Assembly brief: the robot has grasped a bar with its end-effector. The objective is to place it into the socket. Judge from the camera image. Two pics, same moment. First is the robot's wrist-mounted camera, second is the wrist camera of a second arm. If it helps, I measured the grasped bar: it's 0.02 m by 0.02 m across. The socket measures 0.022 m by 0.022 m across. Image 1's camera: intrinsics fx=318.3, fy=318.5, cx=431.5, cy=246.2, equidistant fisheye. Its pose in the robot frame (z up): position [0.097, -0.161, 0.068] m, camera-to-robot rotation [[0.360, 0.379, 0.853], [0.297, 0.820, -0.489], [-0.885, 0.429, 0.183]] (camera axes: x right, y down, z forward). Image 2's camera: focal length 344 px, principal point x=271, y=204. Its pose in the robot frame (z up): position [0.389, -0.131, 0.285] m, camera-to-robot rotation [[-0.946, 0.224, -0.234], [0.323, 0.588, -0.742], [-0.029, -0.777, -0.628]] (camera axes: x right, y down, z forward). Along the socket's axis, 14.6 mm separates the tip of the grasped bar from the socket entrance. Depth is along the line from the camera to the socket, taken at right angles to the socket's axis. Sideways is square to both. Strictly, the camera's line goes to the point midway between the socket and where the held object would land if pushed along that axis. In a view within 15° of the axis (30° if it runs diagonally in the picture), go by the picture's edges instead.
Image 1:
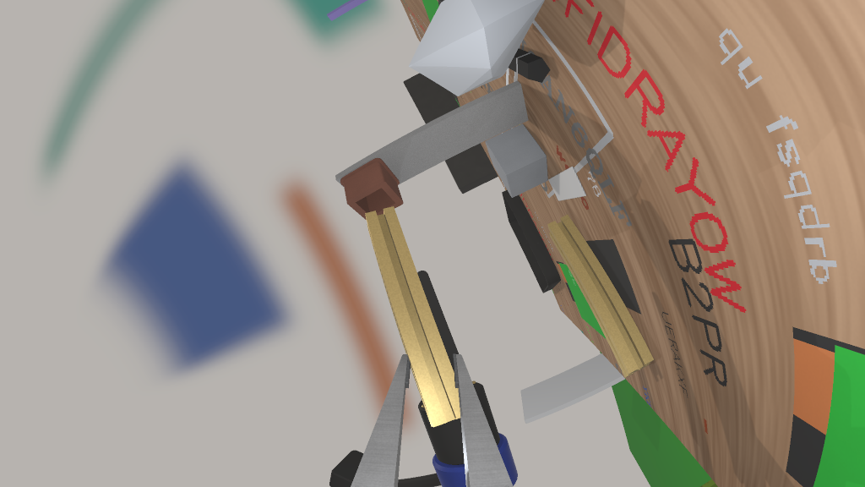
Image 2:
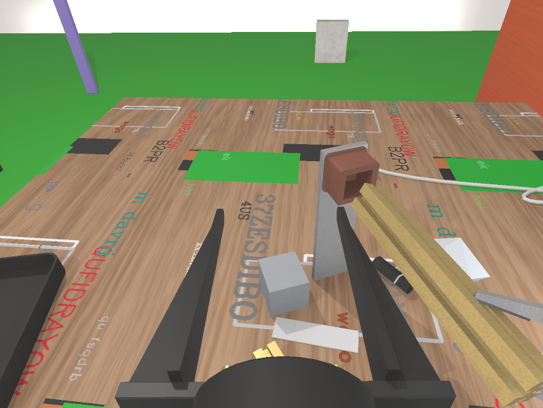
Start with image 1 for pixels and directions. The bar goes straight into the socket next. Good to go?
No. Roll the bar 25° counterclockwise, as seen from its back end. Then slide it straight in.

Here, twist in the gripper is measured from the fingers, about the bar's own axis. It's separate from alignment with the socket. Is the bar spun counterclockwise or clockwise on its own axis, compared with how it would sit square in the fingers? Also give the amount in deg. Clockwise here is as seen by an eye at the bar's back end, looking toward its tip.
clockwise, 3°

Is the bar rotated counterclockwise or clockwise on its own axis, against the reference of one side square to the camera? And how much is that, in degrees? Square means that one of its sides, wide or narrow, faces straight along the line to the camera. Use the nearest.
clockwise, 6°
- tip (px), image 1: x=380, y=218
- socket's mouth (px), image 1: x=375, y=202
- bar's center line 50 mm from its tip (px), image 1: x=400, y=280
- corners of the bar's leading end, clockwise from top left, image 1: x=365, y=213, x=393, y=206, x=394, y=223, x=368, y=230
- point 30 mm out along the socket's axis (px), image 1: x=384, y=236
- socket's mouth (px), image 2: x=358, y=184
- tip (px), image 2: x=367, y=196
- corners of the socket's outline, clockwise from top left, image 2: x=346, y=175, x=373, y=169, x=368, y=193, x=343, y=199
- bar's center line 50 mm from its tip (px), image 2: x=409, y=244
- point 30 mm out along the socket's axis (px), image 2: x=380, y=208
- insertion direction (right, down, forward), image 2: [-0.32, -0.59, 0.74]
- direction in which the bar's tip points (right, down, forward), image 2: [-0.30, -0.61, 0.73]
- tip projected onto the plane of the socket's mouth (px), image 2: x=357, y=185
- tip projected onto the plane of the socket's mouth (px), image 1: x=376, y=203
